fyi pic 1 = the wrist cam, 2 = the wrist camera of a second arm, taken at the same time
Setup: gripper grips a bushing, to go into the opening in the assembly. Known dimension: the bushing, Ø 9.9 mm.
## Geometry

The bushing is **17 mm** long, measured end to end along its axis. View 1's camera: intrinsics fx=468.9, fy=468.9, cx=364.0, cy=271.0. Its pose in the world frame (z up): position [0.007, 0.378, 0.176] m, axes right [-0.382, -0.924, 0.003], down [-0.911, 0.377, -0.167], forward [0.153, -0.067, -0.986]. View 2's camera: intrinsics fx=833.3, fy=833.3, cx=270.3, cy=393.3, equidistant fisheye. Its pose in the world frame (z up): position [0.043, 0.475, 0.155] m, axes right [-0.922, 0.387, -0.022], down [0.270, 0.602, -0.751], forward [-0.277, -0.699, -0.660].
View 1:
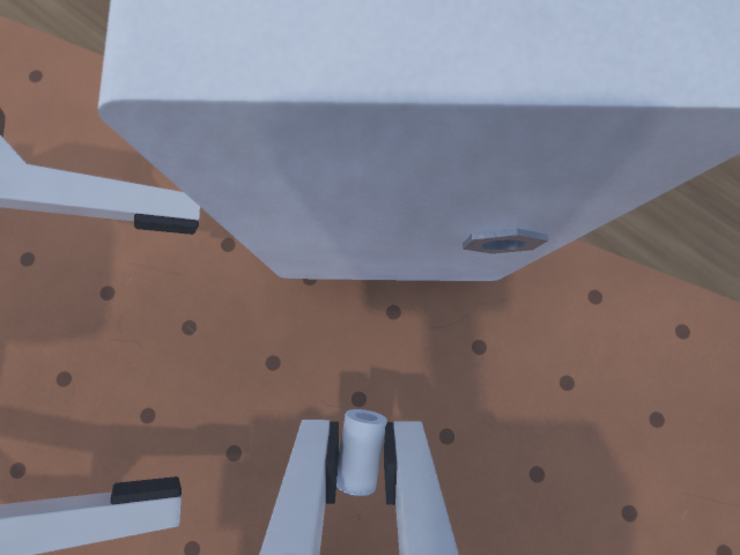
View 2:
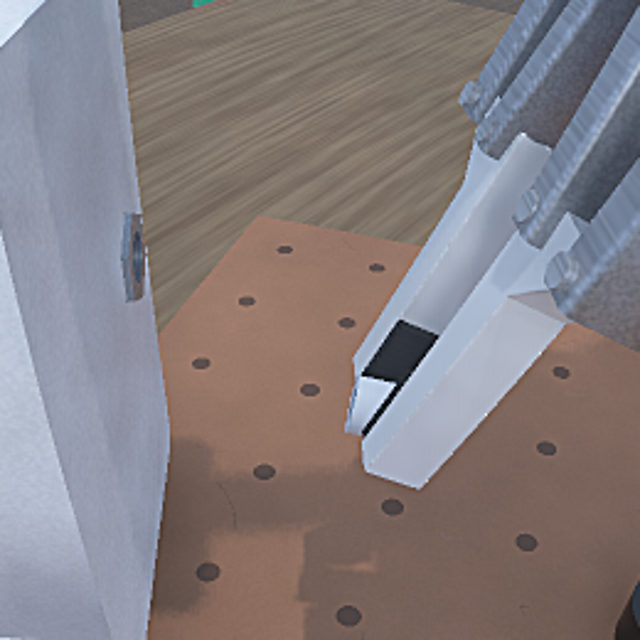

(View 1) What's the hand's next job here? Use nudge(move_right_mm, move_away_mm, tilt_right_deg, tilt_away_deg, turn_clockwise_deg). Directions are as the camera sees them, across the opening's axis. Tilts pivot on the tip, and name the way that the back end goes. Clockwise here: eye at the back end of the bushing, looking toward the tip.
nudge(31.9, -6.3, 10, -9, 0)
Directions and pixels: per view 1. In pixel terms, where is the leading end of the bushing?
[366, 416]
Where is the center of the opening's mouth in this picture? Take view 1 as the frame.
[503, 245]
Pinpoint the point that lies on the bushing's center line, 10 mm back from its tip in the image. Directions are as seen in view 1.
[359, 458]
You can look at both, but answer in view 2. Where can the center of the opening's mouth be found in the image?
[137, 256]
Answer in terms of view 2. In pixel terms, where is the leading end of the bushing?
[352, 403]
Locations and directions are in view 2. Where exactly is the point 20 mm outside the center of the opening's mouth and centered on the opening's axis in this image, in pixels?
[241, 254]
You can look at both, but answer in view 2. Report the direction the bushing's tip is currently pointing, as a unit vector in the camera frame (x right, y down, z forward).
[-0.98, -0.22, 0.02]
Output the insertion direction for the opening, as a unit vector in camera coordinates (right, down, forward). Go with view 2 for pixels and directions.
[-1.00, 0.01, 0.02]
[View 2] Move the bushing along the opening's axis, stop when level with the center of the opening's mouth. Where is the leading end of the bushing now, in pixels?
[121, 406]
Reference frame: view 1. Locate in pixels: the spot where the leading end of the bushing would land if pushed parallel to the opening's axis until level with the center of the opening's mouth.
[368, 253]
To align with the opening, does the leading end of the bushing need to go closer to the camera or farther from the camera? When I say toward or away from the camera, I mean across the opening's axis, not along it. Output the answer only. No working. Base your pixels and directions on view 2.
farther
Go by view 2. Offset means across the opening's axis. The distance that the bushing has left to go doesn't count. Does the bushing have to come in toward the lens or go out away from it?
out
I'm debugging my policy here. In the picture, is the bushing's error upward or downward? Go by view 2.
Downward
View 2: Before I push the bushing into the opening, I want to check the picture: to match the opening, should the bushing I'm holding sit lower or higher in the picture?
higher
